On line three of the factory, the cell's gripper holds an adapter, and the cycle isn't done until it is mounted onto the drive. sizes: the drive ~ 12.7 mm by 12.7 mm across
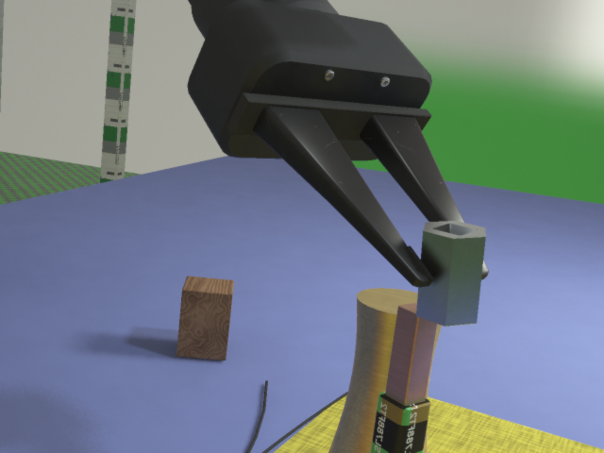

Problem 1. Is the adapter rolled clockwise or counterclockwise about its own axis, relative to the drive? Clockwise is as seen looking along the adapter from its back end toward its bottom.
Counterclockwise
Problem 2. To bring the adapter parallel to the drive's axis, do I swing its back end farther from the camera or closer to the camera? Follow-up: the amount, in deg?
Farther, 5°
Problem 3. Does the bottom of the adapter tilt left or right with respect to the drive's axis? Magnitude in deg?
Right, 4°
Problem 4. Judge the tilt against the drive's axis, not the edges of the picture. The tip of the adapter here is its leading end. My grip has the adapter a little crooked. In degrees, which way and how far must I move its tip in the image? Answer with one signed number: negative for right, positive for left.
4°
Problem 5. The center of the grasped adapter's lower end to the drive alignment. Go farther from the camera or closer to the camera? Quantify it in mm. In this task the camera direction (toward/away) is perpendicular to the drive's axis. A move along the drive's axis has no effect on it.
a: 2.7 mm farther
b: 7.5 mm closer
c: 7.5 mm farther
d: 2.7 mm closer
c
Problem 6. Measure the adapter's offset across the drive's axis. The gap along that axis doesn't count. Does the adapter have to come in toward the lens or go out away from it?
out
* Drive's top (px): [418, 308]
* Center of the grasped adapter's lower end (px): [446, 314]
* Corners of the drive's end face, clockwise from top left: [397, 305], [418, 302], [440, 311], [419, 315]
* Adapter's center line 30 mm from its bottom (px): [453, 243]
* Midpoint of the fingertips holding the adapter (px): [454, 280]
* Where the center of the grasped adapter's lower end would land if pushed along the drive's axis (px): [446, 318]
